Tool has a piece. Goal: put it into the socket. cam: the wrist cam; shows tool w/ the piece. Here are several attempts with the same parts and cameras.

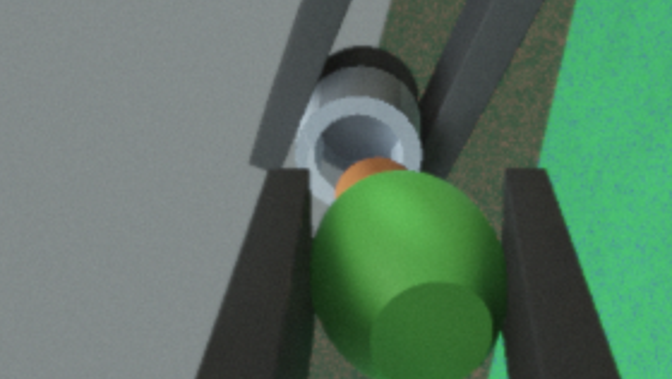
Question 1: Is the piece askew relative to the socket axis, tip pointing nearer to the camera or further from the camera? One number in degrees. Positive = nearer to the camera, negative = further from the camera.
-2
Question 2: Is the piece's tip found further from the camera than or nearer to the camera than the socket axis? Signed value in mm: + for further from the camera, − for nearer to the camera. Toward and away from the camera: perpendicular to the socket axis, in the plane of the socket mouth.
-1.3
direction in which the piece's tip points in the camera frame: [-0.18, -0.36, 0.92]
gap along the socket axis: 13.5 mm

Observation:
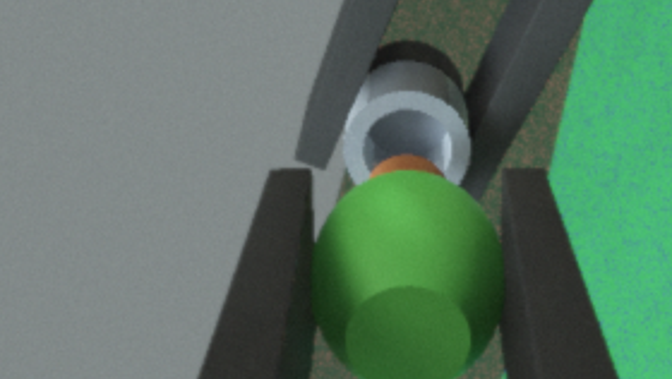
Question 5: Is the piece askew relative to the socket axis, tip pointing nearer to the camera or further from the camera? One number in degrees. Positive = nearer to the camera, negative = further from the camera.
0
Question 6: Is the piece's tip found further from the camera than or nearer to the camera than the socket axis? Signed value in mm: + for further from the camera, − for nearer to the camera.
0.0
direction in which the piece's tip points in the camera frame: [0.00, -0.38, 0.93]
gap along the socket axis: 11.5 mm

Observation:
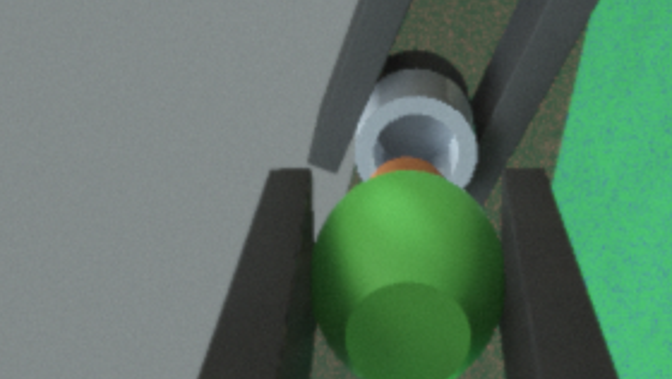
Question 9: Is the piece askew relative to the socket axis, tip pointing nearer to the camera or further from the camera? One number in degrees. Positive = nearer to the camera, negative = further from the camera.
0
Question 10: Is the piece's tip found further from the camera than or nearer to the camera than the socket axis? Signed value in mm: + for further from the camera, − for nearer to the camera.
-2.8
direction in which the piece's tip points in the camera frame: [0.00, -0.36, 0.93]
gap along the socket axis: 18.9 mm

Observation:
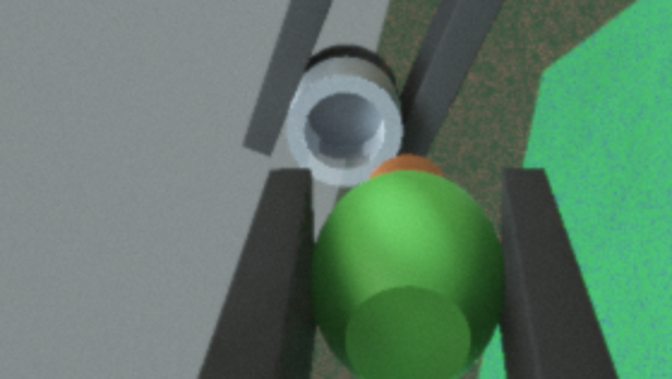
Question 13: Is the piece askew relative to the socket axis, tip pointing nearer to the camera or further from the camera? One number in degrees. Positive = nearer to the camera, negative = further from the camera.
6
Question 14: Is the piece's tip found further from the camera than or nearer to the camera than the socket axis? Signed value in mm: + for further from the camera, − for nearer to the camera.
-1.3
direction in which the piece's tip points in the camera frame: [0.00, -0.38, 0.93]
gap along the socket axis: 30.7 mm

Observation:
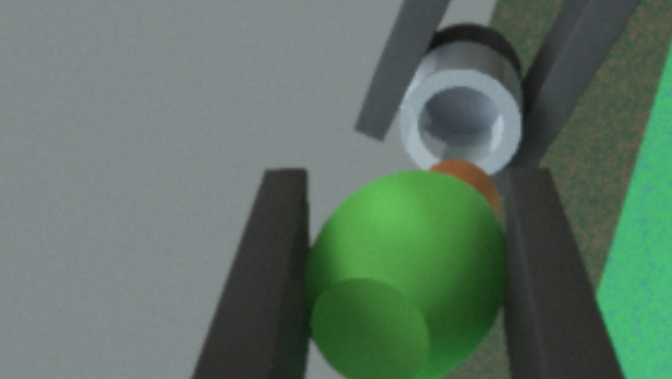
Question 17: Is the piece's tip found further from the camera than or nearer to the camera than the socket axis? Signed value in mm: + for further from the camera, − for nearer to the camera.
0.5
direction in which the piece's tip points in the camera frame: [0.30, -0.34, 0.89]
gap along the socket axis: 21.3 mm

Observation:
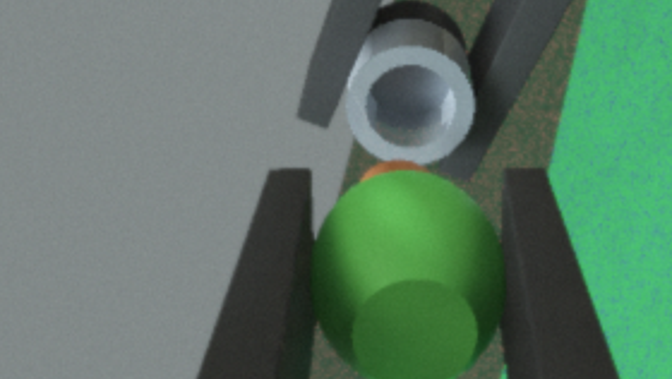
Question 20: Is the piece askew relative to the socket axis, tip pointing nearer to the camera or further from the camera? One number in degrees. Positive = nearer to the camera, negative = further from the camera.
-2
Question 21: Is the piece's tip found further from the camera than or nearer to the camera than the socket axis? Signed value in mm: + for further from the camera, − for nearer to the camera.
7.1
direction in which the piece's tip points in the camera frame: [-0.05, -0.34, 0.94]
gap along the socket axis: 12.9 mm

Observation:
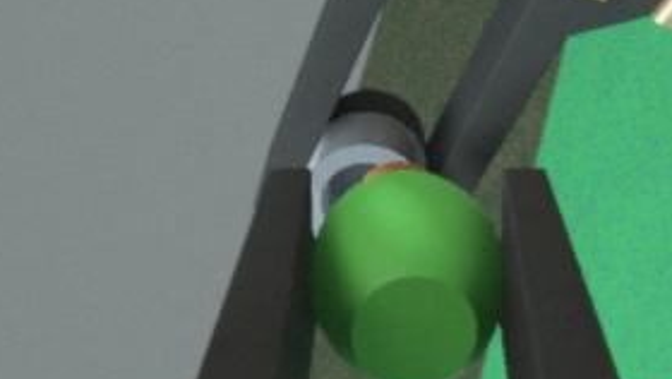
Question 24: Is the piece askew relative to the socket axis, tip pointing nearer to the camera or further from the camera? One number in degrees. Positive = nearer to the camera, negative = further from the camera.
-3
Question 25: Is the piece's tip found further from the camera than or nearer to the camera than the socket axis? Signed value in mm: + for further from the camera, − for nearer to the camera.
-6.5
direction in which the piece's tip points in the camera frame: [-0.05, -0.33, 0.94]
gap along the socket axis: 9.6 mm
